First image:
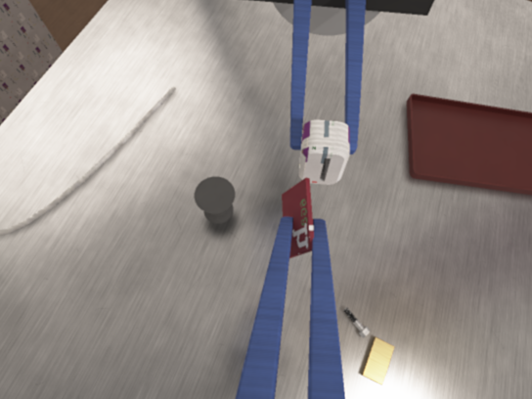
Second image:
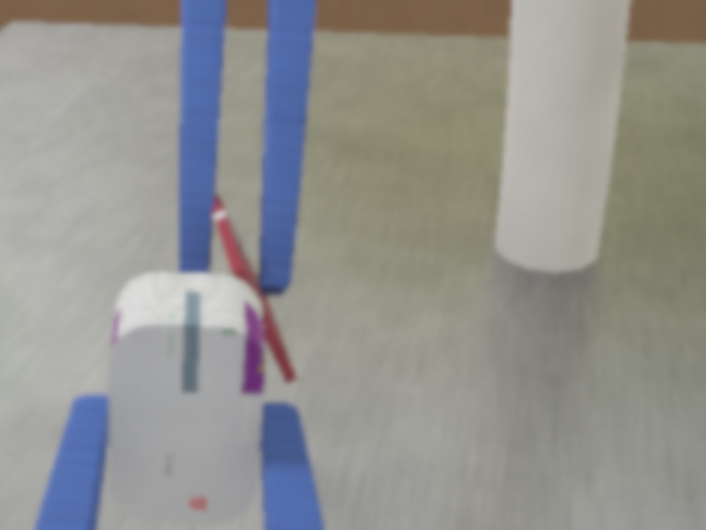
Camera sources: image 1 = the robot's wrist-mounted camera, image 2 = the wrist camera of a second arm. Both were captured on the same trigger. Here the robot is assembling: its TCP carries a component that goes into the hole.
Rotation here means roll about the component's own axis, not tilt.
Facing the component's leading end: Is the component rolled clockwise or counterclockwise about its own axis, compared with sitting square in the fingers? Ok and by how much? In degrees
counterclockwise, 29 degrees

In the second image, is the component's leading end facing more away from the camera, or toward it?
toward

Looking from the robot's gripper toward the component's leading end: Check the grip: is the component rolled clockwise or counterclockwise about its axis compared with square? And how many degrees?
clockwise, 29 degrees

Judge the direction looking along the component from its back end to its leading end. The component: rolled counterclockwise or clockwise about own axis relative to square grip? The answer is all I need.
clockwise

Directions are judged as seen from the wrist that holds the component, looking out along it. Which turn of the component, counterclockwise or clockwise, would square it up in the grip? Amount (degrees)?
counterclockwise, 29 degrees
